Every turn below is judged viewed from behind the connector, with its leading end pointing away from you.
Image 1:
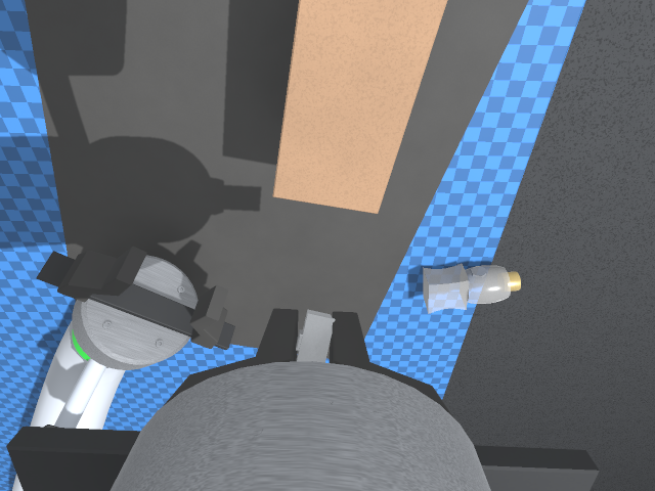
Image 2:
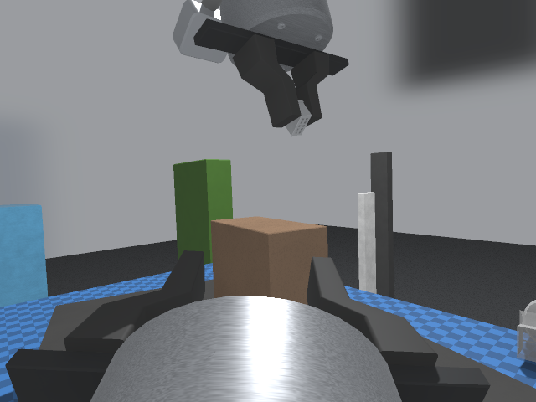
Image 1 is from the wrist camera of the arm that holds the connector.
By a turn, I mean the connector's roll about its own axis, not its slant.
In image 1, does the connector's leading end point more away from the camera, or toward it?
away
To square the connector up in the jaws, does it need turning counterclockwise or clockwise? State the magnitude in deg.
counterclockwise, 10°
